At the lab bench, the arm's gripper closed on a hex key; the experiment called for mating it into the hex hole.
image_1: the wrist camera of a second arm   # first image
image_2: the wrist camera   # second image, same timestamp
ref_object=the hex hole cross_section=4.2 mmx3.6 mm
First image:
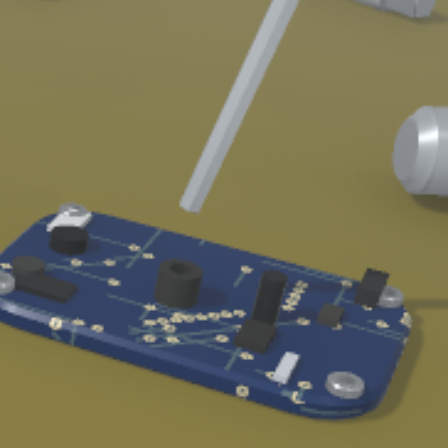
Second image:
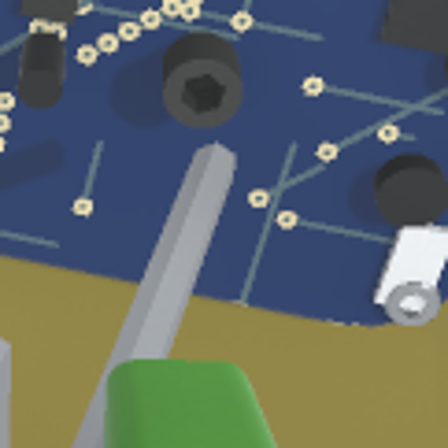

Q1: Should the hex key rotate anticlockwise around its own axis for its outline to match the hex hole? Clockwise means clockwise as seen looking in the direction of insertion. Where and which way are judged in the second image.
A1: no

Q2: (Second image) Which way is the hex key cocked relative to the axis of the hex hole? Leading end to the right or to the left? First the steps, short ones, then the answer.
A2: Leading end at (215, 161)
30 mm back along its center line: (144, 344)
If it were straight, that would be at (234, 378)
The difference has a component of 87.2 px to the left
At about 14.54 px/mm, that's 87.2 / 14.54 = 6.0 mm
Its back end leans asin(6.0 / 30) = 12° that way, so its leading end points to the right
Final answer: right

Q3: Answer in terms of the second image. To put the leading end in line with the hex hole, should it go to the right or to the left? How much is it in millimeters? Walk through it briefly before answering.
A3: Leading end at (215, 161), hex hole at (202, 94)
Gap along the axis ≈ 10.4 mm
Pushed straight in, it lands at (210, 103)
Its miss has a component of 6.9 px to the right
Scale that way ≈ 11.27 px/mm
Offset = 6.9 / 11.27 = 0.6 mm
Final answer: left, 0.6 mm

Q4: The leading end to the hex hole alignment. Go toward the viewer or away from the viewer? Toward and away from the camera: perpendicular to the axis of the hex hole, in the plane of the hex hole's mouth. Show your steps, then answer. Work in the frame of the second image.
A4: The second image: leading end at (215, 161), hex hole at (202, 94)
The first image: leading end at (189, 207), hex hole at (181, 268)
Let g be the gap along the axis, d the offset away from the second image's camera, and s the offset to the right in the second image
s ≈ 0.6 mm
In the second image it looks 5.8 mm out along the axis: 0.47 g + 0.88 d = 5.8
In the first image it looks 9.8 mm out along the axis: 0.9 g + 0.44 d - 0.05 s = 9.8
Solving: g = 10.4 mm, d = 1.0 mm
Final answer: toward

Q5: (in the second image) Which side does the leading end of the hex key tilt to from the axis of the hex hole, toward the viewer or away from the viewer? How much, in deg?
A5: away, 6°

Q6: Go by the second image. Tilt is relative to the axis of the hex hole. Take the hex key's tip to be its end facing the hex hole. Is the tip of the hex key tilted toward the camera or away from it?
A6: away
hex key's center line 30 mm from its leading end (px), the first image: (270, 32)
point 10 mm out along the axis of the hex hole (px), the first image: (192, 212)
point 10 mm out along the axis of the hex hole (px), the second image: (207, 149)
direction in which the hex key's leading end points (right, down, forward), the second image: [0.29, -0.41, 0.87]
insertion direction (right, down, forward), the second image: [0.08, -0.48, 0.87]
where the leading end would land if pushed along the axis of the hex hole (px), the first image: (177, 265)

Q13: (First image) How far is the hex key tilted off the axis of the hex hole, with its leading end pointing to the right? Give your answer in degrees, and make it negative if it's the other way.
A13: -12

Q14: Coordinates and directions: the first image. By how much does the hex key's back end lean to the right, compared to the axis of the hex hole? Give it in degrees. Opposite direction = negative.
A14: 12

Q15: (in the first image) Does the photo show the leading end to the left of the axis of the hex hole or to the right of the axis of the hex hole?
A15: left

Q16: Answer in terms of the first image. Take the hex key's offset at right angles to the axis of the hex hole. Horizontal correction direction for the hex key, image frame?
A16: right
